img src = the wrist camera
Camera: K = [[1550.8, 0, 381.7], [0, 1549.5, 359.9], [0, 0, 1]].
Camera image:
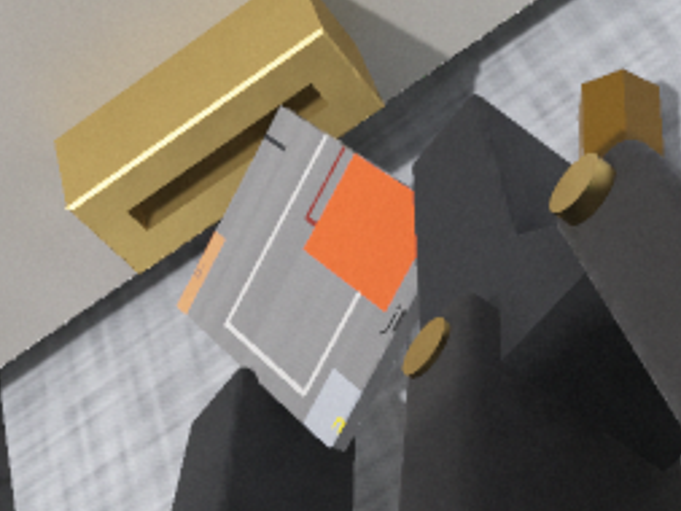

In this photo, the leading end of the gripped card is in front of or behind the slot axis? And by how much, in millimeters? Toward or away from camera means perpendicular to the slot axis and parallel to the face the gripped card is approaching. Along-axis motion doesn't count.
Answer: in front, 2.0 mm
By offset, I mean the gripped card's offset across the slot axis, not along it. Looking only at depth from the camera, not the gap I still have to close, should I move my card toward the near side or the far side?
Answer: Toward the far side.
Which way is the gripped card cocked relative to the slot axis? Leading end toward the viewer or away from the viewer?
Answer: away
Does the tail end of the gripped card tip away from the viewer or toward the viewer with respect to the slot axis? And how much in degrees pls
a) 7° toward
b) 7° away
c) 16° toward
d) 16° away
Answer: a
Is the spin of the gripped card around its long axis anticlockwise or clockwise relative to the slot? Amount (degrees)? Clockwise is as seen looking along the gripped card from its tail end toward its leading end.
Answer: anticlockwise, 19°
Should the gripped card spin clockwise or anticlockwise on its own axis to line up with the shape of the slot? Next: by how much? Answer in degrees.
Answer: clockwise, 19°
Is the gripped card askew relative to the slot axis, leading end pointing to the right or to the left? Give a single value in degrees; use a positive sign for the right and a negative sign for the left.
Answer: -20
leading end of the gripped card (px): (234, 209)
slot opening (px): (227, 158)
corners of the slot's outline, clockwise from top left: (126, 211), (311, 83), (329, 104), (147, 231)
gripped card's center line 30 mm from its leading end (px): (387, 329)
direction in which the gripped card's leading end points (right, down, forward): [-0.54, -0.44, 0.72]
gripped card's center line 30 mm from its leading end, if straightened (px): (295, 401)
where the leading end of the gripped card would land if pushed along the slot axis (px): (215, 146)
